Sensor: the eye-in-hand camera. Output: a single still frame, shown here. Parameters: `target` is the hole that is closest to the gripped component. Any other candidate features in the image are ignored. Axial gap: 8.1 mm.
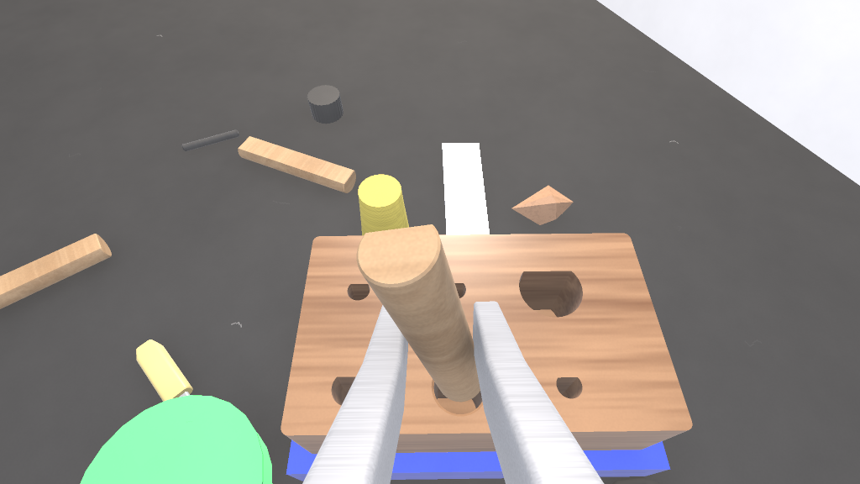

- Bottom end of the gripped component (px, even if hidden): (460, 377)
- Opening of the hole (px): (459, 386)
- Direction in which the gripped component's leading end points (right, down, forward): [0.20, 0.54, 0.82]
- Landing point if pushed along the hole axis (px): (459, 384)
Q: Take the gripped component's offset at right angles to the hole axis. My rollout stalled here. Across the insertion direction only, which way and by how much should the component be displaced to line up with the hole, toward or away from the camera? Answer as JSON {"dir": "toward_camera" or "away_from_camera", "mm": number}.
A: {"dir": "toward_camera", "mm": 0.8}
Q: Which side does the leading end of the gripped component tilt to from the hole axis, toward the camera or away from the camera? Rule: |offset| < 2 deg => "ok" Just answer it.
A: Away
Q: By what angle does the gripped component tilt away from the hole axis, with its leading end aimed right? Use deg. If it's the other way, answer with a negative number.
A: 11
